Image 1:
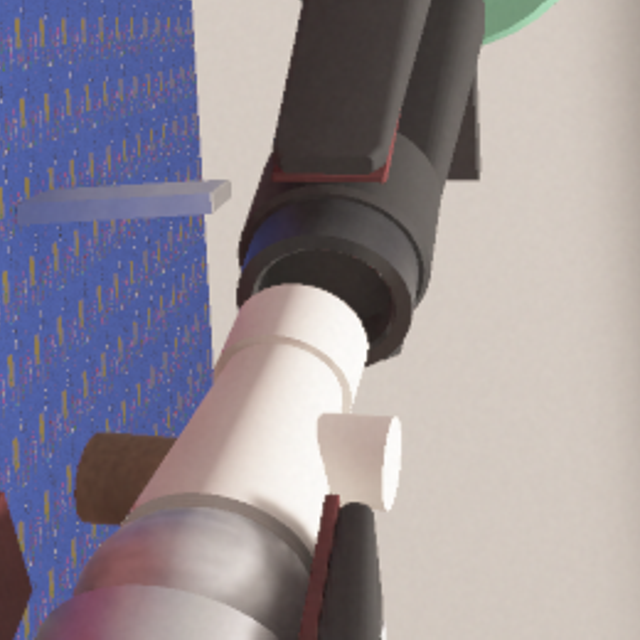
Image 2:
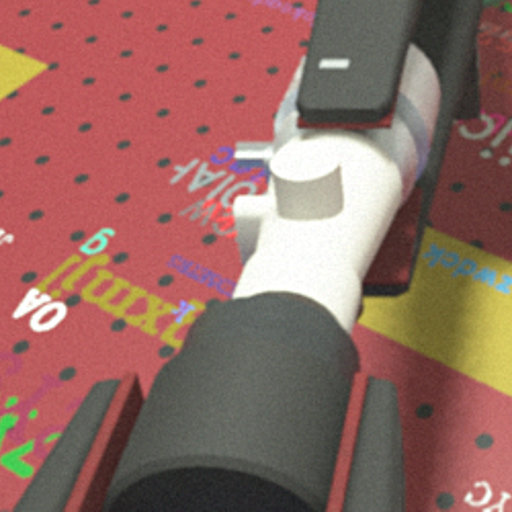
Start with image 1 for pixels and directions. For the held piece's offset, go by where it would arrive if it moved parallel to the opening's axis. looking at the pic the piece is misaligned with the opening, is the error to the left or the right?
to the left
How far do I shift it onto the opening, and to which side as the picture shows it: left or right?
2 mm to the right
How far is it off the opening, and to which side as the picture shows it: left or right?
2 mm to the left
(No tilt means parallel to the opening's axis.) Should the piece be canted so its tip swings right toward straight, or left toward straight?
Left
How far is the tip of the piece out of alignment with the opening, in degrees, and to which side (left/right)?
4 degrees, right
